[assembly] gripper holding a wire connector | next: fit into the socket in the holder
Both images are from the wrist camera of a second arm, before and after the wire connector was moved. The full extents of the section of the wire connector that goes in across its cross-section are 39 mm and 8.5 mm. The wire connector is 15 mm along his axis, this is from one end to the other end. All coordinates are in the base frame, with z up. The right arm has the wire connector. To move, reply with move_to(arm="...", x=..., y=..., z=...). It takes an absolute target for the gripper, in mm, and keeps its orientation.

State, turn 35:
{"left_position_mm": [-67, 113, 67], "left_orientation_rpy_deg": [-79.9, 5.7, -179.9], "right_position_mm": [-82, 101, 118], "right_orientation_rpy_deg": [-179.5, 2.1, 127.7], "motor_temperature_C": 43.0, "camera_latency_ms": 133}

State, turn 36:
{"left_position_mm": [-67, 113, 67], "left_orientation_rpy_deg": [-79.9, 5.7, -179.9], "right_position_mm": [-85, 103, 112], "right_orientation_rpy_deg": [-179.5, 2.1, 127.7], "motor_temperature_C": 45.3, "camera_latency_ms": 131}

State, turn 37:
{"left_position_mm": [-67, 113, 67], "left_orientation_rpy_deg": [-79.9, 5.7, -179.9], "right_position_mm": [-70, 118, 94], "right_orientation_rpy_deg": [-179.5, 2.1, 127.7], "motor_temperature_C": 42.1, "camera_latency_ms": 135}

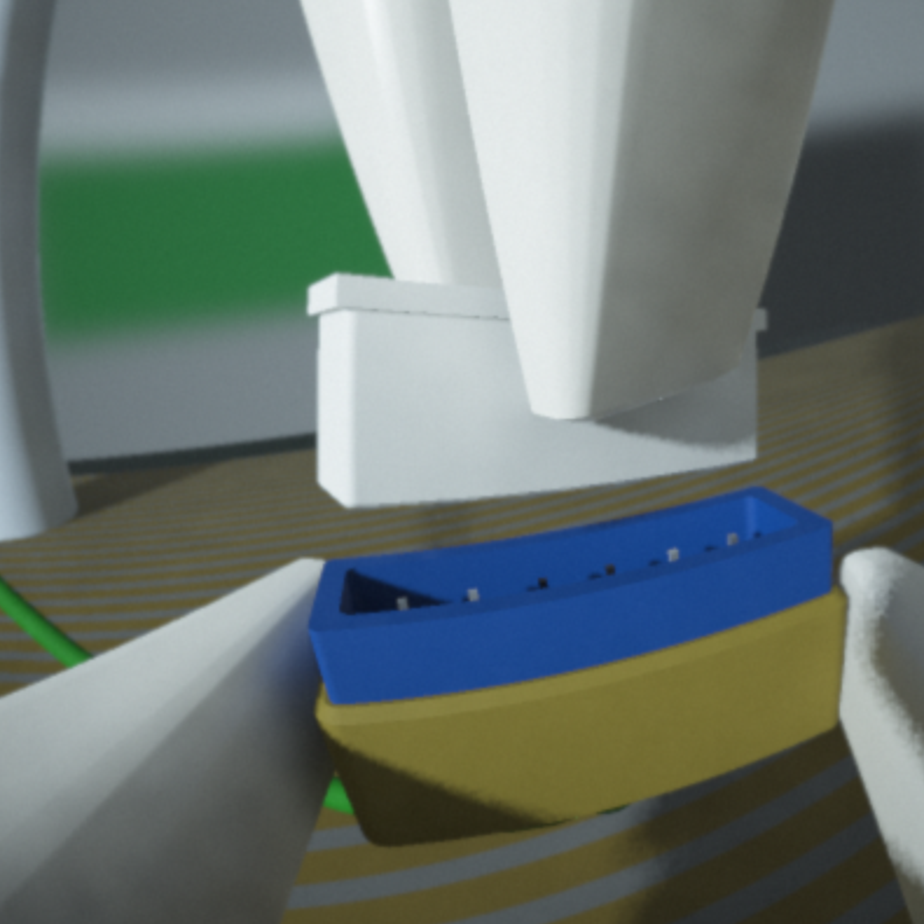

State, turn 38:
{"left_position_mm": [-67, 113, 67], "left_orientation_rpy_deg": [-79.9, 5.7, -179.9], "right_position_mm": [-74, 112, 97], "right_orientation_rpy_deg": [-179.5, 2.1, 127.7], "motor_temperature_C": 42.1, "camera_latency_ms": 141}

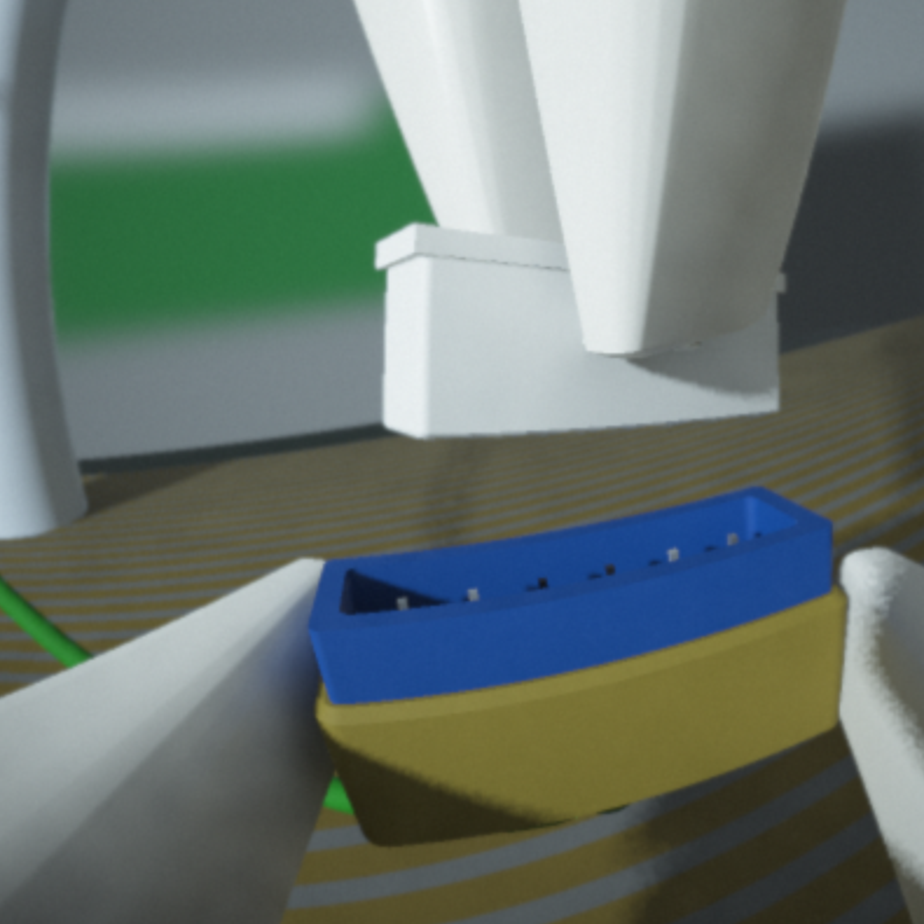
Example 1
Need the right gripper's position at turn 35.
[-82, 101, 118]
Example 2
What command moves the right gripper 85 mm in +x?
move_to(arm="right", x=11, y=112, z=97)
